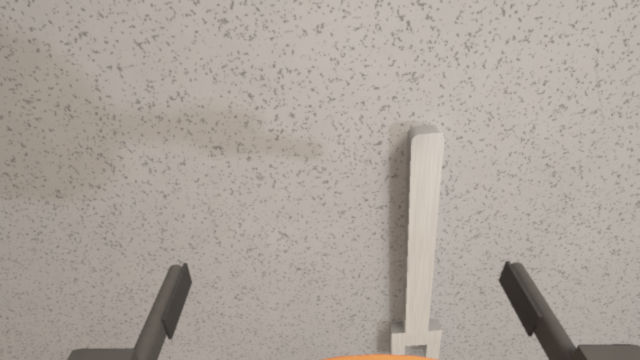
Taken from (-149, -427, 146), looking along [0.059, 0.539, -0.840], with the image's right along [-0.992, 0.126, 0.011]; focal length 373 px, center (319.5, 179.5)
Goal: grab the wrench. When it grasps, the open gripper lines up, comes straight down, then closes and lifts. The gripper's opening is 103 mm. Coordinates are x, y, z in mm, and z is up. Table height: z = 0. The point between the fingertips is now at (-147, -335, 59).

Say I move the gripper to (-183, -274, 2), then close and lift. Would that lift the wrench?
Yes

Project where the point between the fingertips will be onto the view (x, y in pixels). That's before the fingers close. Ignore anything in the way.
(415, 265)
